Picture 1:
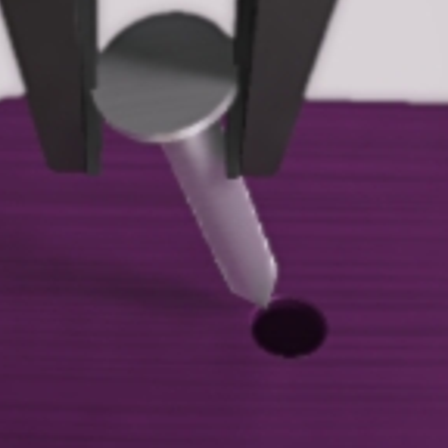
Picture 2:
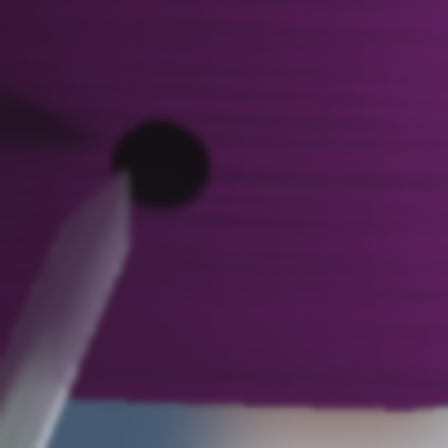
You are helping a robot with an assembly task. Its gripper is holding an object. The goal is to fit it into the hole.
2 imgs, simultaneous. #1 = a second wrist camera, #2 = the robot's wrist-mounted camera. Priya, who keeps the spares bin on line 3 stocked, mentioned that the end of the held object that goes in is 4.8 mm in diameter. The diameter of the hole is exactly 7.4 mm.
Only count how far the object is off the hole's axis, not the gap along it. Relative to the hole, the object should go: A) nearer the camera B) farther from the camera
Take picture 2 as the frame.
B
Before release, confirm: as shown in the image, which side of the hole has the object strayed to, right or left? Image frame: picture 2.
Left
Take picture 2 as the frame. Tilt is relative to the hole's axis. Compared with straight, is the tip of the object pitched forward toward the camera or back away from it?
The tip is pitched forward toward the camera.
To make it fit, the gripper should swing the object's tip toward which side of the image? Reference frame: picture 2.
Left
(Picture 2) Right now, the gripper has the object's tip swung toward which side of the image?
Right
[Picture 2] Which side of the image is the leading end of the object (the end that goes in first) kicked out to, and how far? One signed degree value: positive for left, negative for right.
-15°
